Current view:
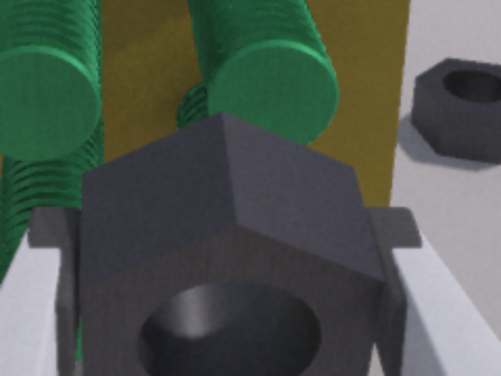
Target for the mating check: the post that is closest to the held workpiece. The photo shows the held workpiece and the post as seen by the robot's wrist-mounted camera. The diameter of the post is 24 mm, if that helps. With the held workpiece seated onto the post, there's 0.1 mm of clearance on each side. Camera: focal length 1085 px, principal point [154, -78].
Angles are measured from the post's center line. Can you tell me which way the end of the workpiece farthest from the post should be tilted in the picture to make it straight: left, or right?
Right
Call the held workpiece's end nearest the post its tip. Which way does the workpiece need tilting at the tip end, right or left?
Left
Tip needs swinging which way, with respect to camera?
Away from the camera.
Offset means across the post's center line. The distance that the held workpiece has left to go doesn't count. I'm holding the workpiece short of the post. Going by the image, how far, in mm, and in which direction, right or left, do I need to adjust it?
13.4 mm, right
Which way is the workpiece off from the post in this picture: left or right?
left
